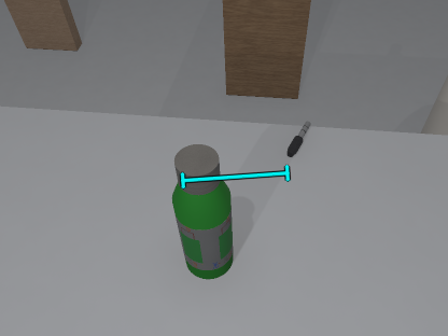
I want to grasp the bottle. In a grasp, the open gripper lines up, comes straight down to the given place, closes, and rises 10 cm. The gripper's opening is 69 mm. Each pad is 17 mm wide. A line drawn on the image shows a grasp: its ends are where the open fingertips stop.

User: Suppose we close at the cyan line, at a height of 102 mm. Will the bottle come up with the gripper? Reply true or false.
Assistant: false
